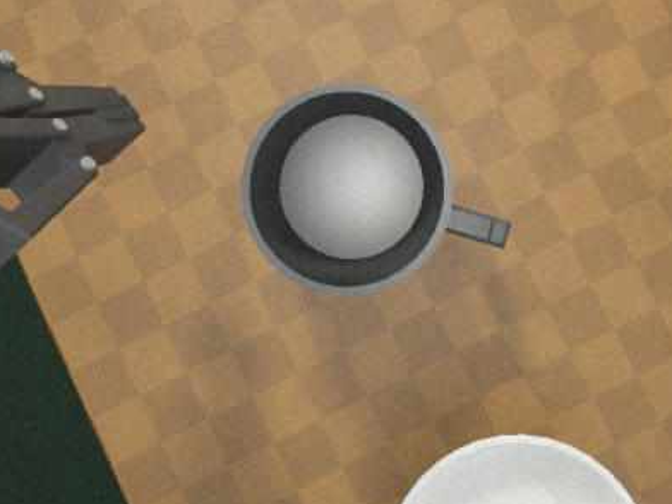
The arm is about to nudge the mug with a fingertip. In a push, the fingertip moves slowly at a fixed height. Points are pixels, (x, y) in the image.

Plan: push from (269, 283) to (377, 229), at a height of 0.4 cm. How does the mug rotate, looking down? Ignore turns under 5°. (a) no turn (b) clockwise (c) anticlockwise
c

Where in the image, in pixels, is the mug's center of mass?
(361, 190)

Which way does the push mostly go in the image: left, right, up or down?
right
